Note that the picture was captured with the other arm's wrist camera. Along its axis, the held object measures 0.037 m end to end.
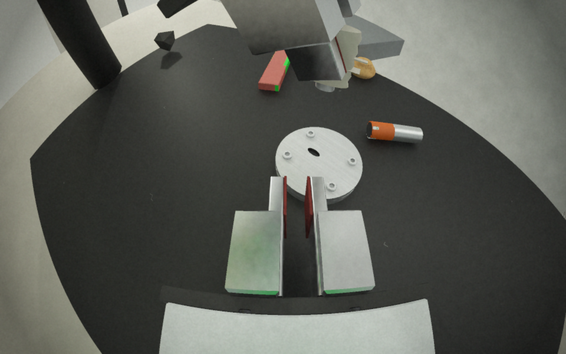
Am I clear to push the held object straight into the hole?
No. Swing the held object's upper end 9.9° away from the viewer, pivoting on its tip. Roll it 20.8° clockwise, as seen from its upper end. Shift the held object 1 mm to the right and 2 mm away from the viewer. Then slide it straight in.
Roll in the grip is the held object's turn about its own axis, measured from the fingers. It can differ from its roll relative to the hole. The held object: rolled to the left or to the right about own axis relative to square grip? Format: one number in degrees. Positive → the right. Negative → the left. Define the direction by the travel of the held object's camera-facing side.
+7.5
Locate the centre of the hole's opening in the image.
(313, 152)
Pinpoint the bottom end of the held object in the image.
(324, 88)
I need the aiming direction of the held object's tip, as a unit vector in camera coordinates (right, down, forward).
[0.02, 0.38, 0.93]
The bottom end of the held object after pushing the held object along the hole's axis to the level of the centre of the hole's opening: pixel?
(311, 153)
